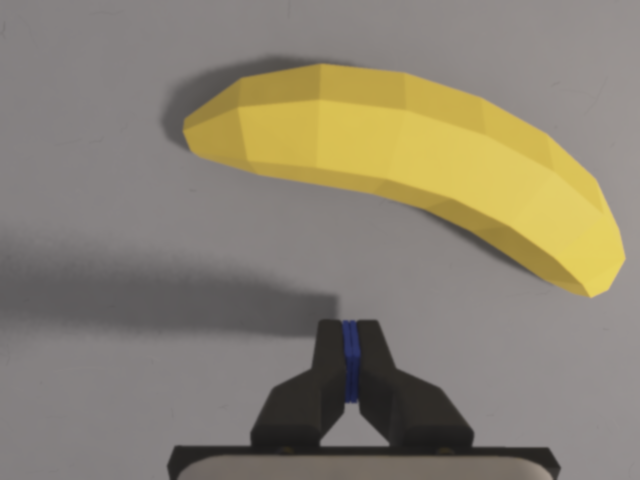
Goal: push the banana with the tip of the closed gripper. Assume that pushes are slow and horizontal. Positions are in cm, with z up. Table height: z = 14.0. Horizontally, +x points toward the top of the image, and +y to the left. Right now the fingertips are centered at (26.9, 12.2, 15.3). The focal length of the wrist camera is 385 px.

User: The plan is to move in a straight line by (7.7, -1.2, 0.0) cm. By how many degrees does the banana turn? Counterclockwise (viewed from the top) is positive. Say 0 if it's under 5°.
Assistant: -30
